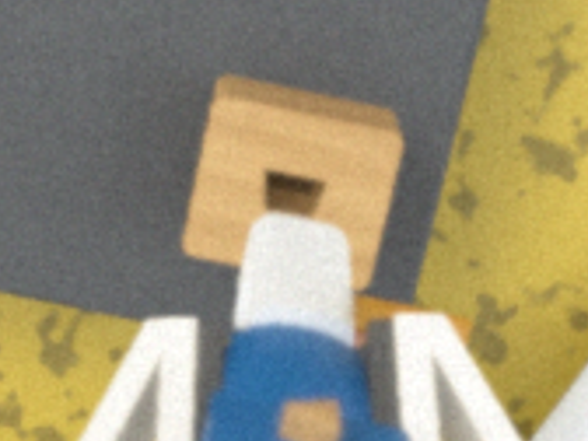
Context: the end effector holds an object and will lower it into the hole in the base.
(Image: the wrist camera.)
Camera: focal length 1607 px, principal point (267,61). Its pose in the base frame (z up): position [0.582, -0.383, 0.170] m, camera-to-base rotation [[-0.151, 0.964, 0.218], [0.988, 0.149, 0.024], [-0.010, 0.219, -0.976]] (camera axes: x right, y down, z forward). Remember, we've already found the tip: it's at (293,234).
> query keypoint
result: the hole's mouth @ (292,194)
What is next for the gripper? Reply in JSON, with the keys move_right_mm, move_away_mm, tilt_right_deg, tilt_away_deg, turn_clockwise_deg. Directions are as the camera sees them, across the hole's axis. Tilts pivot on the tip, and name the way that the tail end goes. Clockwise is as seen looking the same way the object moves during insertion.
{"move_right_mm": 0.0, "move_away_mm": 0.0, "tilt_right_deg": 0, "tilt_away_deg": 0, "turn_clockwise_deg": 0}

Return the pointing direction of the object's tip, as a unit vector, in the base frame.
[0.00, 0.00, -1.00]

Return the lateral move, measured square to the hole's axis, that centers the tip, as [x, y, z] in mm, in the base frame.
[0.0, 0.0, 0.0]

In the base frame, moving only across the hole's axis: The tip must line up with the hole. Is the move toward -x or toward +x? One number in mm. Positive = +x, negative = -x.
0.0
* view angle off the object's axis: 19 degrees
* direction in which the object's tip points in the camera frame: [0.01, -0.22, 0.98]
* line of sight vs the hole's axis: 17 degrees
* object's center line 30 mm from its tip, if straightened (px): (295,373)
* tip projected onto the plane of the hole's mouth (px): (292,194)
